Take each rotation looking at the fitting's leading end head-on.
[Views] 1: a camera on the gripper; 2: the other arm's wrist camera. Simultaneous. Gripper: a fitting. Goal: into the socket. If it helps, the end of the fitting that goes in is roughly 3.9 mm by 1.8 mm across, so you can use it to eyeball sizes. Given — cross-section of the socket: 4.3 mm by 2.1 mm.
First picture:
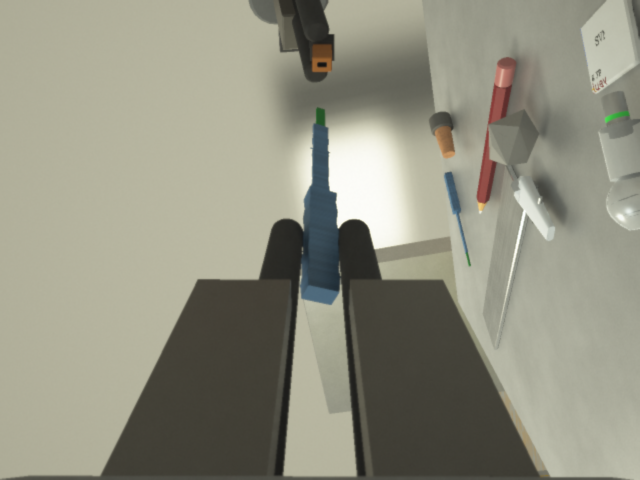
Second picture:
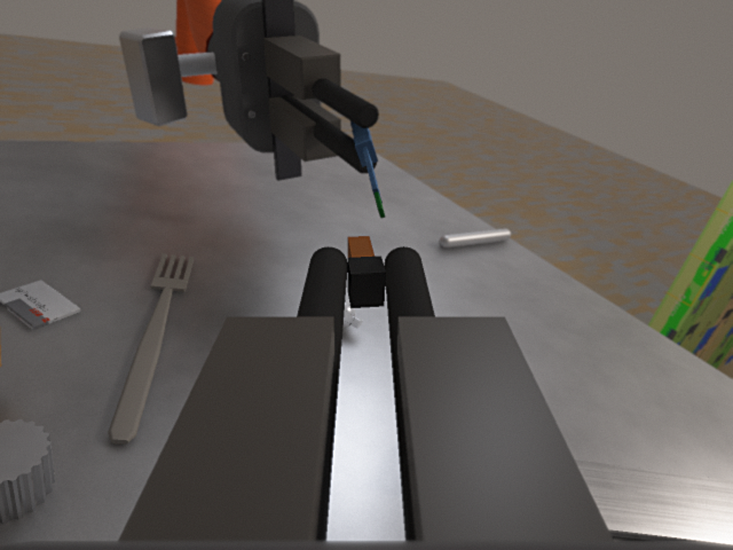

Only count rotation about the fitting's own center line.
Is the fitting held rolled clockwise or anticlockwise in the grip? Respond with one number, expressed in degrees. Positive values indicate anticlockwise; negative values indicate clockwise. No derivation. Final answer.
20
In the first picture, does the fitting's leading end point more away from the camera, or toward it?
away
